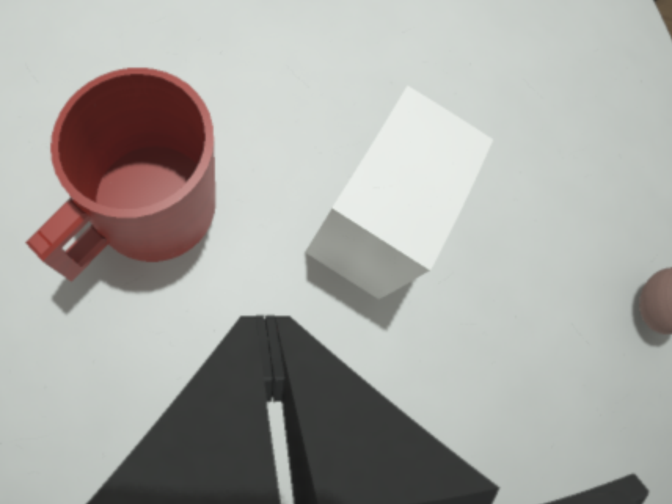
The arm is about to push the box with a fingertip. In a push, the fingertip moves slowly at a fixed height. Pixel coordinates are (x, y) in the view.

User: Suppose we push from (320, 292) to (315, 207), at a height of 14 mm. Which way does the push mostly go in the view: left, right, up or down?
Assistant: up

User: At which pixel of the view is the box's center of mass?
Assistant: (394, 200)

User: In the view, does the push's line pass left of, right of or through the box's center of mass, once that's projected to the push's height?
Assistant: Left of it

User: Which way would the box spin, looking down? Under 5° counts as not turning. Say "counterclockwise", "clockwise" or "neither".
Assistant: clockwise
